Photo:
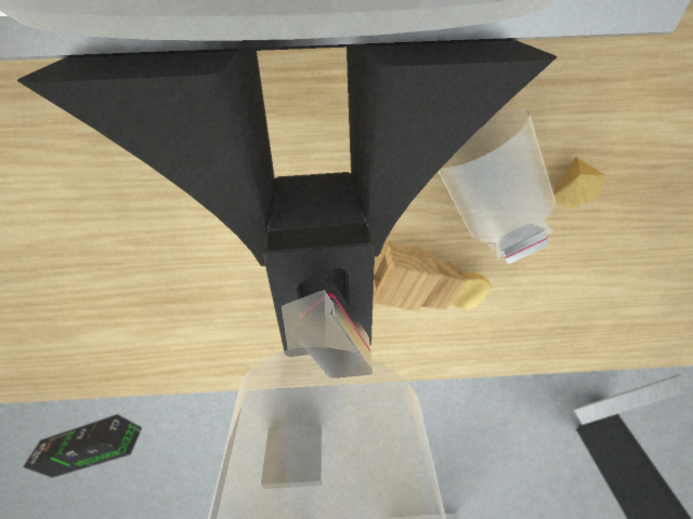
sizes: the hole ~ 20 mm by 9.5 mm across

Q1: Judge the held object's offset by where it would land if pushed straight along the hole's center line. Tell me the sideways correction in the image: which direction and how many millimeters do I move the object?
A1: Left, 1.7 mm
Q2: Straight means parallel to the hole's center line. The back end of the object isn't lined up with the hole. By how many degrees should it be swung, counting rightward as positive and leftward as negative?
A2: +4°
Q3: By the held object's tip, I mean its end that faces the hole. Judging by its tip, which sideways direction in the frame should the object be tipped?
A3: Left
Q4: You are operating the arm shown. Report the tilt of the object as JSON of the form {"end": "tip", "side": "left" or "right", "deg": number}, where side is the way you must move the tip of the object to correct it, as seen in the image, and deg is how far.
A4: {"end": "tip", "side": "left", "deg": 4}
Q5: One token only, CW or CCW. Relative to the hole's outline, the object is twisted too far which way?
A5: CCW
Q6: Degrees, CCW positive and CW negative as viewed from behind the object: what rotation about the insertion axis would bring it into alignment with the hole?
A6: -24°
